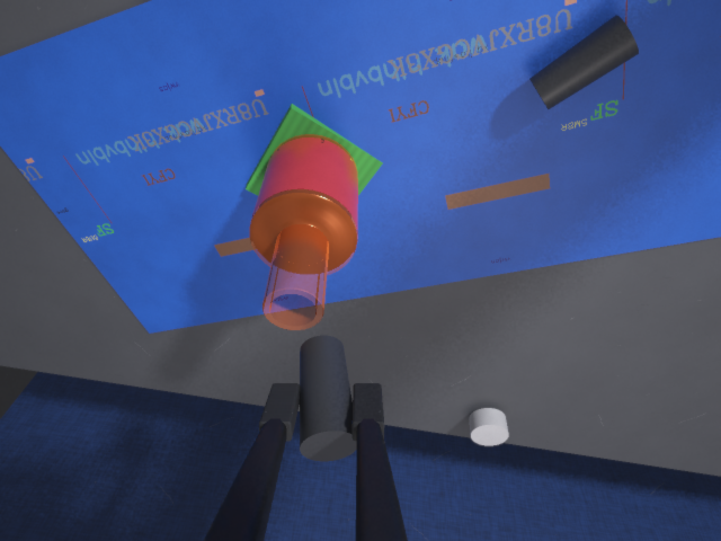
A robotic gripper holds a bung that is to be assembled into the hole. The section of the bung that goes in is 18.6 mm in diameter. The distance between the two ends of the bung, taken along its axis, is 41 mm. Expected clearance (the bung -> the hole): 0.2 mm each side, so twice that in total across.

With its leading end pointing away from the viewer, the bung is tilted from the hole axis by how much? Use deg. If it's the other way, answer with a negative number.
+1
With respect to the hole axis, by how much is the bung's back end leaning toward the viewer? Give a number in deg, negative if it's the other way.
+1
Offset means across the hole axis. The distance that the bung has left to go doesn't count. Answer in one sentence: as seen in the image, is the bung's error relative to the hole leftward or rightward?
Its error is rightward.
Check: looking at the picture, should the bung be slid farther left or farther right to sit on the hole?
Farther left
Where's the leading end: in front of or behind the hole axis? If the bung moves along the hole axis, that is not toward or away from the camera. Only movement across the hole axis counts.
Behind
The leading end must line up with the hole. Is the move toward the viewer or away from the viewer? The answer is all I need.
Toward
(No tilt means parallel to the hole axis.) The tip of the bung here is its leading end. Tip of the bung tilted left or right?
Left
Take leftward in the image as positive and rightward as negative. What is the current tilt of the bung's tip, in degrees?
7°
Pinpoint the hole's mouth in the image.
x=293, y=310
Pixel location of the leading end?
x=321, y=349
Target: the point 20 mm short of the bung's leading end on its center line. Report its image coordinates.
x=325, y=392
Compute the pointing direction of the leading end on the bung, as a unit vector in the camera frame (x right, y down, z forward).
[-0.12, -0.65, 0.75]
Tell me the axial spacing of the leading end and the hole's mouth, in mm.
12.9
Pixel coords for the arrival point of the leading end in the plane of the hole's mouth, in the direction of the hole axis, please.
x=323, y=325
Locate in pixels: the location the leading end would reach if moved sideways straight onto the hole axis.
x=289, y=335
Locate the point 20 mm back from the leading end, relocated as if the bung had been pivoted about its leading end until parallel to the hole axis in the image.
x=318, y=392
